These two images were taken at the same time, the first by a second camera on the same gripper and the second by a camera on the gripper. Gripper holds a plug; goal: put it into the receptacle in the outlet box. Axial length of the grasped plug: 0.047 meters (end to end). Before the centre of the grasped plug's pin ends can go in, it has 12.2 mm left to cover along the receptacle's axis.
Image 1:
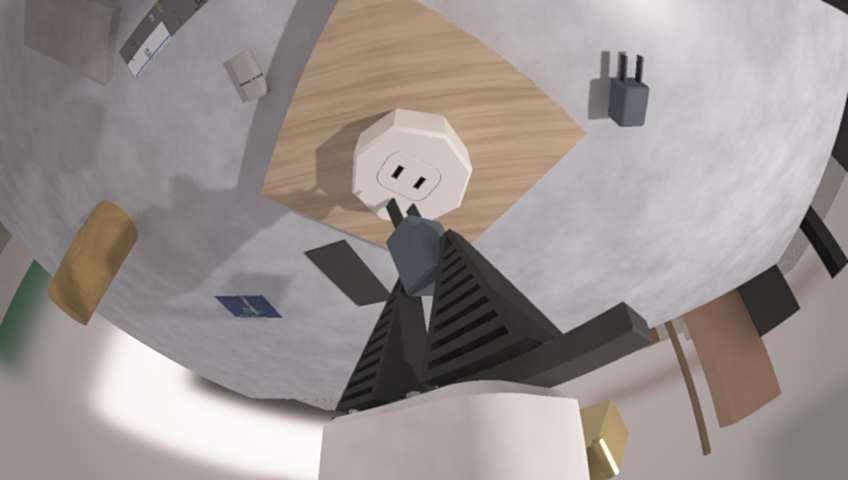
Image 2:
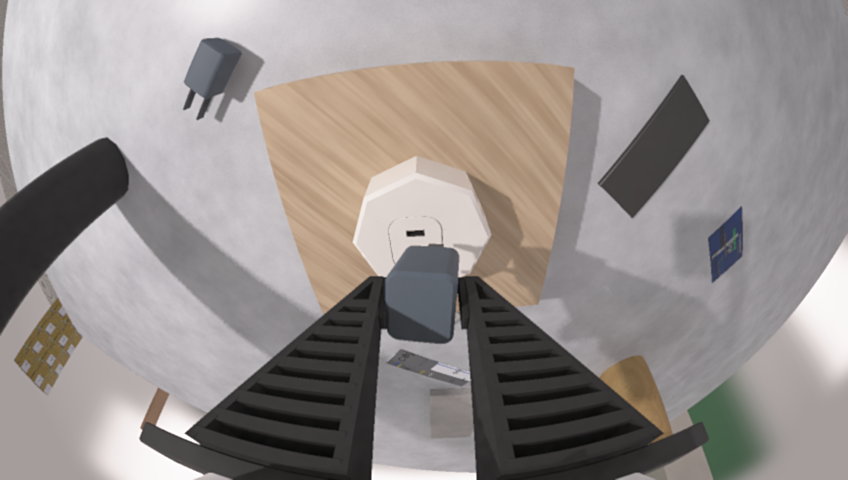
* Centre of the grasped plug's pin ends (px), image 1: [400, 204]
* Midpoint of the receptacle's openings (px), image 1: [408, 177]
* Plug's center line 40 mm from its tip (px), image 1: [431, 270]
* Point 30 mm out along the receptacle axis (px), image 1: [407, 218]
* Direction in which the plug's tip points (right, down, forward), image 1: [-0.37, -0.75, 0.55]
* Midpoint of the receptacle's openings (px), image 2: [416, 245]
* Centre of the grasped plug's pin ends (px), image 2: [436, 259]
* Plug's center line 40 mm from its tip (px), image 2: [423, 300]
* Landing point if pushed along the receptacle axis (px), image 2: [435, 243]
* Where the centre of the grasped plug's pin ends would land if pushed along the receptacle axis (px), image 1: [401, 189]
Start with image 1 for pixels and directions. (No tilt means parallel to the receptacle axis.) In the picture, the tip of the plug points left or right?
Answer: left
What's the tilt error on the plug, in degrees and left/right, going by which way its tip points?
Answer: 22° left
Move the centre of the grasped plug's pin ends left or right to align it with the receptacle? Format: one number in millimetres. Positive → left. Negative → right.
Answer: -4
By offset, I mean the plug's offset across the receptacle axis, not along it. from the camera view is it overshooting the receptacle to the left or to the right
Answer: to the left
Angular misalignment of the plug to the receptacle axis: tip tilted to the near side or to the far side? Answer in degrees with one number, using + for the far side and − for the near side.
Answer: -5
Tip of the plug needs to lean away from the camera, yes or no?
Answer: Yes
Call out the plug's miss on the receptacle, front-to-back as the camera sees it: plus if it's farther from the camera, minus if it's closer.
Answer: +8 mm
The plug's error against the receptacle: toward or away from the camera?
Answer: Away
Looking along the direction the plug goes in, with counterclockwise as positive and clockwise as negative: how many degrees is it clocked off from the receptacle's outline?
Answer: -4°
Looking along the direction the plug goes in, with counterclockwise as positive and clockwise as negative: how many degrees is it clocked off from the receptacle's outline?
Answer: -4°
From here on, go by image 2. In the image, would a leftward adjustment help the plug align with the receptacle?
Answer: Yes
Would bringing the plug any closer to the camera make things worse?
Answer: Yes
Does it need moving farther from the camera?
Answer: Yes.
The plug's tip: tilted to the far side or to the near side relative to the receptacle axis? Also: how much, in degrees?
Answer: Far side, 21°
